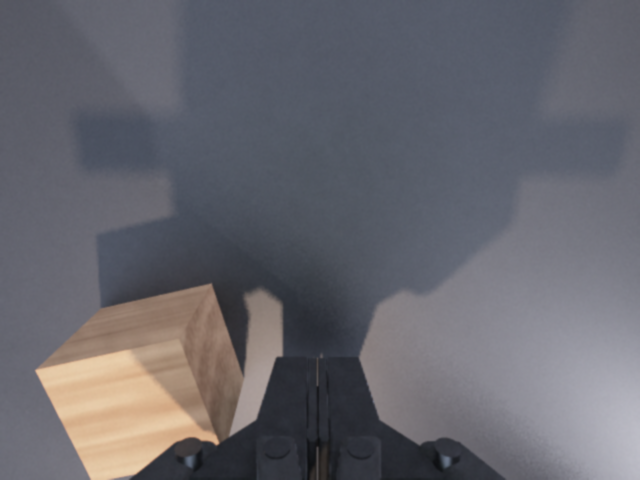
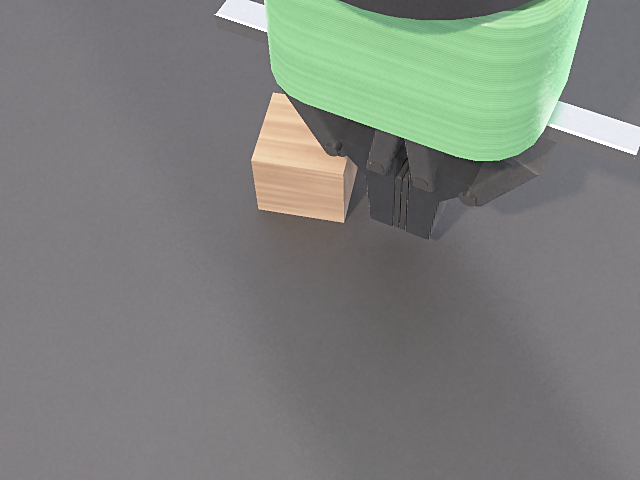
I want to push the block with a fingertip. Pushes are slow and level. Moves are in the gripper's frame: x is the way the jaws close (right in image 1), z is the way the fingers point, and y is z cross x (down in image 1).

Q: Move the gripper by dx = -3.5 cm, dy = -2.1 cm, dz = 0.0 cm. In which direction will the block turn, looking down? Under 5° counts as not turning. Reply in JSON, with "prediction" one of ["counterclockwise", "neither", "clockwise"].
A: {"prediction": "counterclockwise"}
